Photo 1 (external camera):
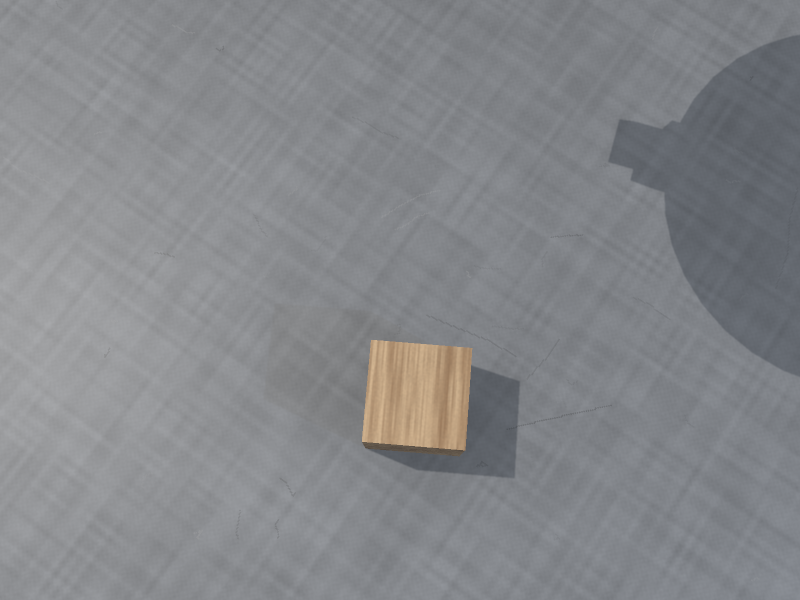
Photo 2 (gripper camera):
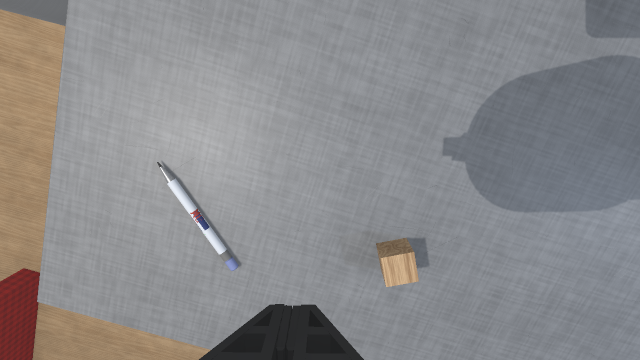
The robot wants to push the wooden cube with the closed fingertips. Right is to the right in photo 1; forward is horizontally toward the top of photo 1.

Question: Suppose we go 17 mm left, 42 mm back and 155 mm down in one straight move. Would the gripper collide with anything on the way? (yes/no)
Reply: no
